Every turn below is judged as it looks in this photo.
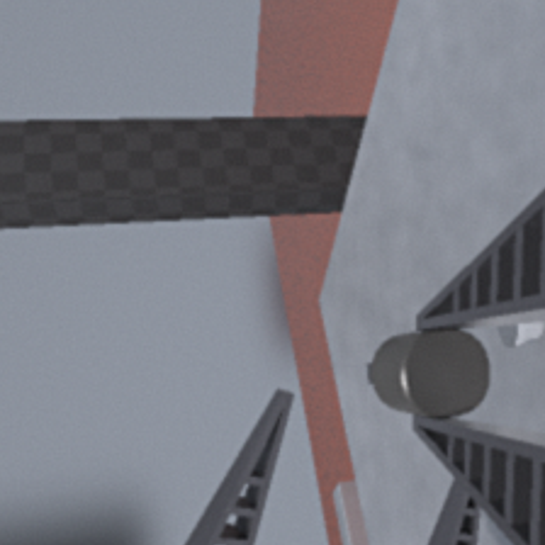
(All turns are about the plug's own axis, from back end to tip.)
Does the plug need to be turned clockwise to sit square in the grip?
yes

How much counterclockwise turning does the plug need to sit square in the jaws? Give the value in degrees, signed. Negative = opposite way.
-8
